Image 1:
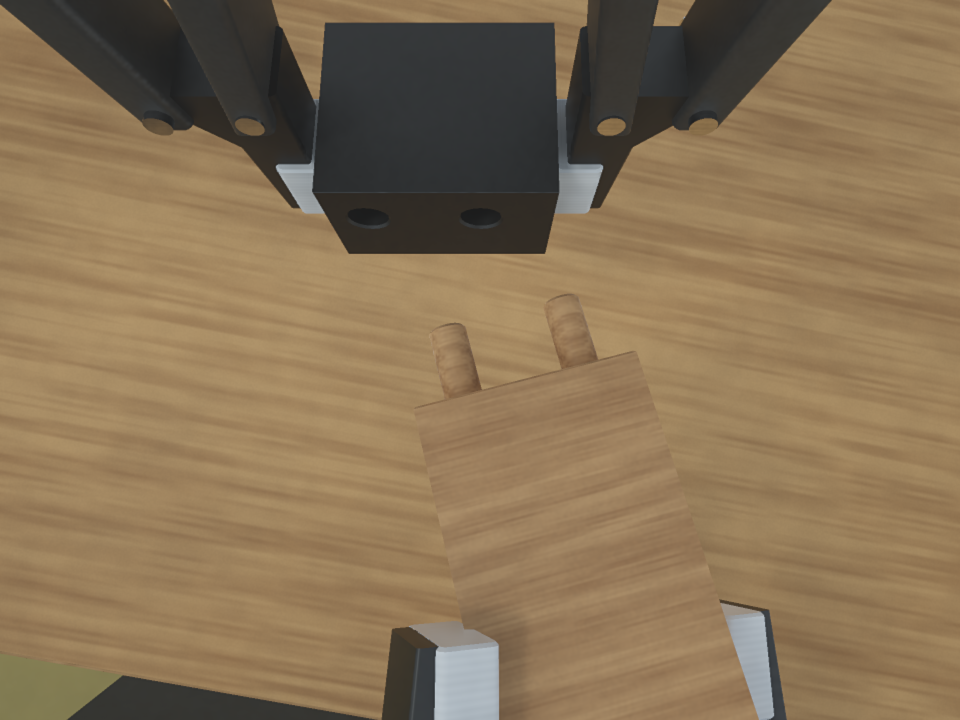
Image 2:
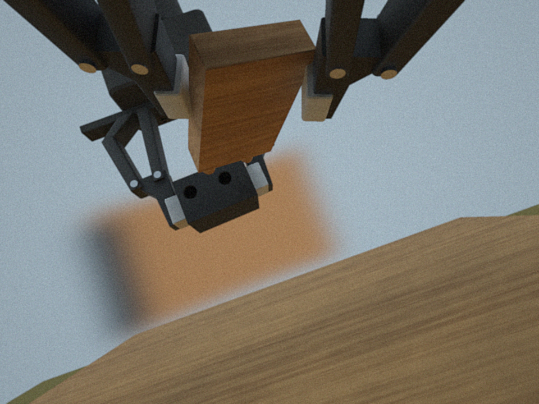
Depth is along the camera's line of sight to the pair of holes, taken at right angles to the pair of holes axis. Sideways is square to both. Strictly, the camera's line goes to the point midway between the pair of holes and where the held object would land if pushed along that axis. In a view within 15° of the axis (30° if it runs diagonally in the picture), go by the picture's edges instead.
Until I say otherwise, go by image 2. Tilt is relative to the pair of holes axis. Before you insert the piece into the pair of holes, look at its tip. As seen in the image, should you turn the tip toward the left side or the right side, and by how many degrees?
The right side, 14.6 degrees

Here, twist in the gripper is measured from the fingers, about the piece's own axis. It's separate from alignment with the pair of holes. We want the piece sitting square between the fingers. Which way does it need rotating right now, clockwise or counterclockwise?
It needs rotating clockwise, by 25.8°.

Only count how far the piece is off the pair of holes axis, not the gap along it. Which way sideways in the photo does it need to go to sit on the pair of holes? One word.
left

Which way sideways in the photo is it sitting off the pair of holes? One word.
right

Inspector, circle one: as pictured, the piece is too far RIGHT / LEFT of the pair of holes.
Right
